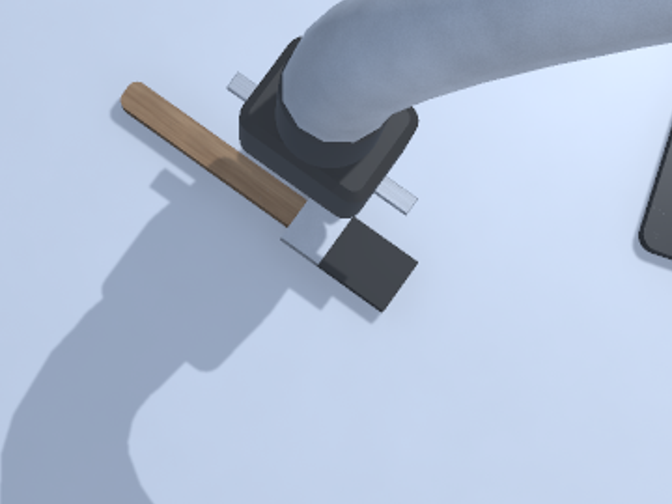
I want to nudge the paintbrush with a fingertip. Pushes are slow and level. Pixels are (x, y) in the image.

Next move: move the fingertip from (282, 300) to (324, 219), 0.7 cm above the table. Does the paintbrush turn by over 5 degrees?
Yes
